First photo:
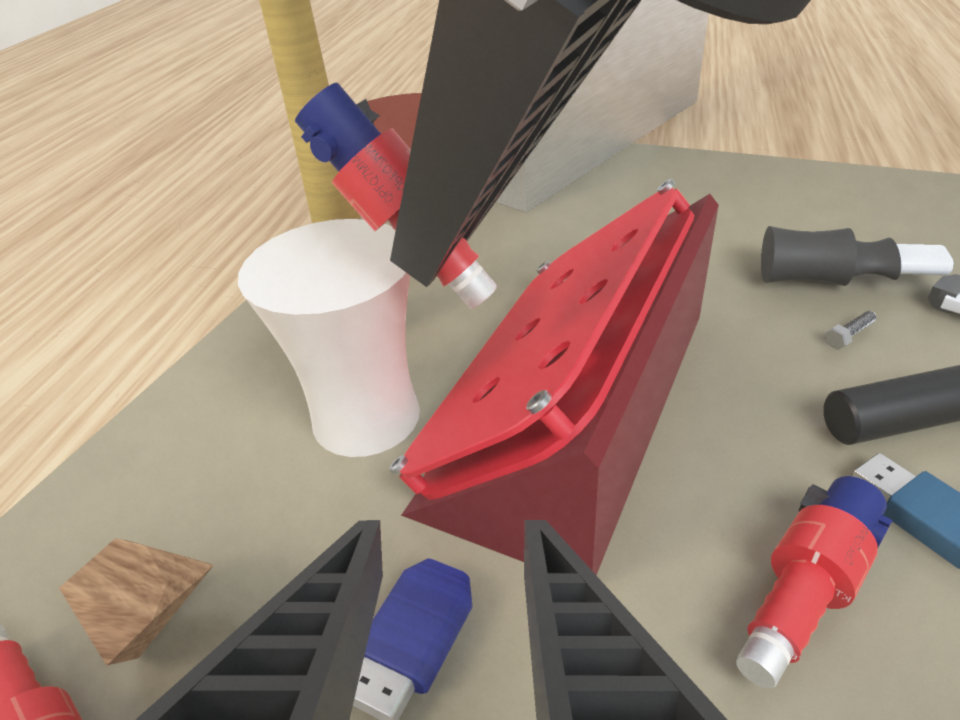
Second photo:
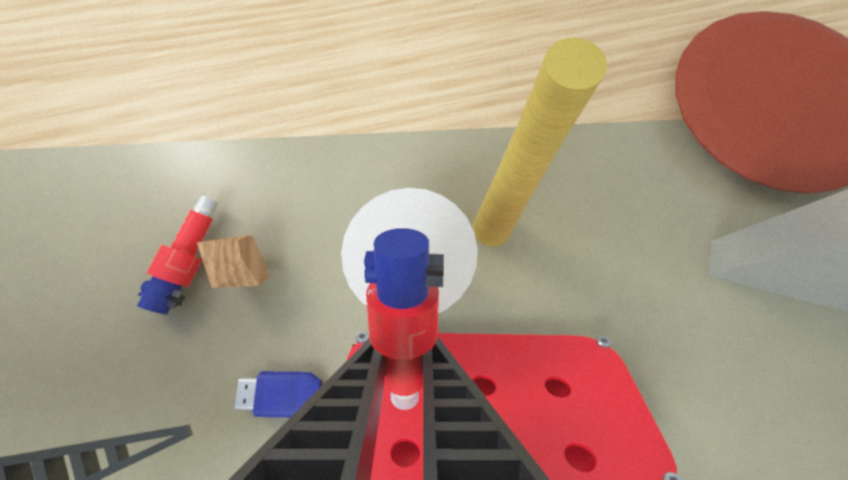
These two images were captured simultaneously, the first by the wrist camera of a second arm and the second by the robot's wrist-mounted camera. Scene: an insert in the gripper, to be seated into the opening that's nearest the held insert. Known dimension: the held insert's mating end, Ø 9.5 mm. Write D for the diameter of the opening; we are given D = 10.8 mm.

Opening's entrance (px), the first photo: (554, 354)
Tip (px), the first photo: (484, 297)
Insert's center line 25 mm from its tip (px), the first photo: (421, 224)
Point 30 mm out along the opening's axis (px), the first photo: (479, 271)
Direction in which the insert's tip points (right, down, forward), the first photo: [0.65, 0.73, 0.22]
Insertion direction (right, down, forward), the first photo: [0.66, 0.72, 0.22]
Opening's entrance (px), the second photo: (405, 451)
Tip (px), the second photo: (405, 397)
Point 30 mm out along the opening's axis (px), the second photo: (402, 399)
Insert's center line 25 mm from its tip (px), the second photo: (403, 347)
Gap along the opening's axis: 23.6 mm
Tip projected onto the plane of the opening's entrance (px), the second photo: (406, 437)
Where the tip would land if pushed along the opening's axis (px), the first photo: (541, 361)
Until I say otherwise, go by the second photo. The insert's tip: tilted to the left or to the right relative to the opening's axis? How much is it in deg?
1° left
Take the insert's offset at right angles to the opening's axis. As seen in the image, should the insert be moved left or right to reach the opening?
Left
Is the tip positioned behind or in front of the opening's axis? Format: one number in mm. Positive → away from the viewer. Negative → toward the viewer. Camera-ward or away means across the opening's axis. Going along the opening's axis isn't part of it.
5.3
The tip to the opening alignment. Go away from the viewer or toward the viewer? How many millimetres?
5.3 mm toward
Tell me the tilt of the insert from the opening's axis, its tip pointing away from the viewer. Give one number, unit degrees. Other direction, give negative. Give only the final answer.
1
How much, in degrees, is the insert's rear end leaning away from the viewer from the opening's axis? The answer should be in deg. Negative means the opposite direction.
-1
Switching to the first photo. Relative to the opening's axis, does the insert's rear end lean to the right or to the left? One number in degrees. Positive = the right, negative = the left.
1
